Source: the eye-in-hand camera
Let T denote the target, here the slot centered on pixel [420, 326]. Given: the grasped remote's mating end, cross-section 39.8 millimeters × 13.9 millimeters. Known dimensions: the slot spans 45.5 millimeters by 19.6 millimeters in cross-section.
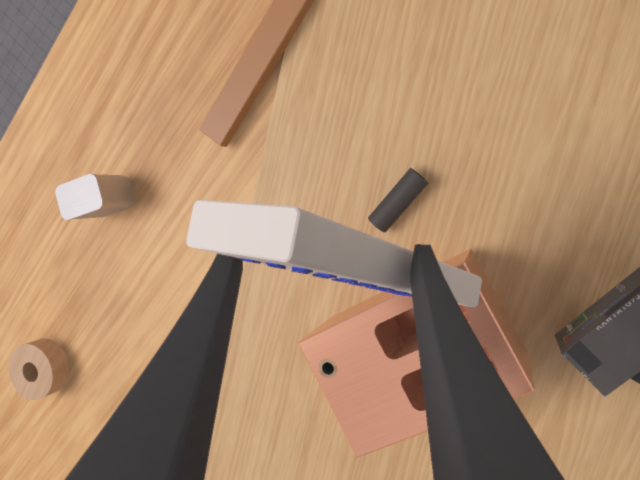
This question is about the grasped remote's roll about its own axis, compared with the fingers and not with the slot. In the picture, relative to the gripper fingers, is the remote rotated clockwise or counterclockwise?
It's rotated clockwise.

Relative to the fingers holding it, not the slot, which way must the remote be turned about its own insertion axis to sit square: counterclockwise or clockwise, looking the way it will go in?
Counterclockwise

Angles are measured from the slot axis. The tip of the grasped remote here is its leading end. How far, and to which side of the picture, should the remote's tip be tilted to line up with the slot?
18° to the left

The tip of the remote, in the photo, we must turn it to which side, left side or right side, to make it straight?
left

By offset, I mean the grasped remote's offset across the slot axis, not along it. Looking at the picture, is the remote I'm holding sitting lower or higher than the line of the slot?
higher

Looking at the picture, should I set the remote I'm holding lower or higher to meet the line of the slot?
lower

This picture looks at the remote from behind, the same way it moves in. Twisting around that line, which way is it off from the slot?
Clockwise.

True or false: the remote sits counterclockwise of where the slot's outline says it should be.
False.

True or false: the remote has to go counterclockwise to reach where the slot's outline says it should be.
True.

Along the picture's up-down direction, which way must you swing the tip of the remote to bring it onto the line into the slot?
Upward

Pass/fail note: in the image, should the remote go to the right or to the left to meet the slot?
To the left

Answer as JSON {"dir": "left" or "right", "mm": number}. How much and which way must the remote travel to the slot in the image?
{"dir": "left", "mm": 8.8}

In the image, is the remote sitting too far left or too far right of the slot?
Right
